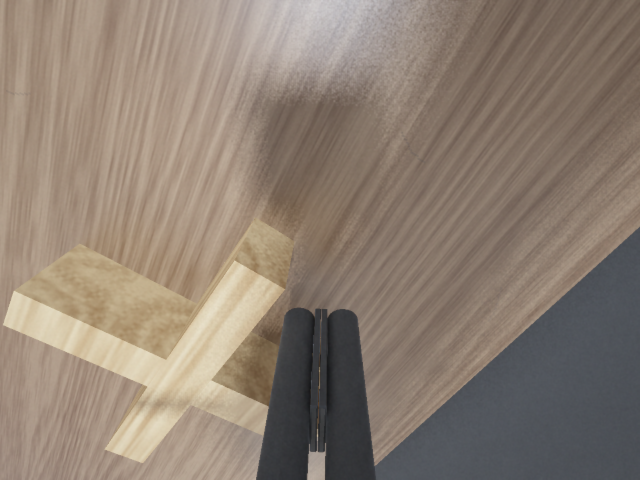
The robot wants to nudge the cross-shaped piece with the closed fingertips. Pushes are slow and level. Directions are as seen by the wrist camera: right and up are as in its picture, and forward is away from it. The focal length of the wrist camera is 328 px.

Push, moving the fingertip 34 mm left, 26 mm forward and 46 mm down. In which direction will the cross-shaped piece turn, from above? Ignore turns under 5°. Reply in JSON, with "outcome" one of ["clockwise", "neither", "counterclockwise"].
{"outcome": "clockwise"}

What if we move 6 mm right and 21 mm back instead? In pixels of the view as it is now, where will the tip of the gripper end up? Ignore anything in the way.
(339, 348)
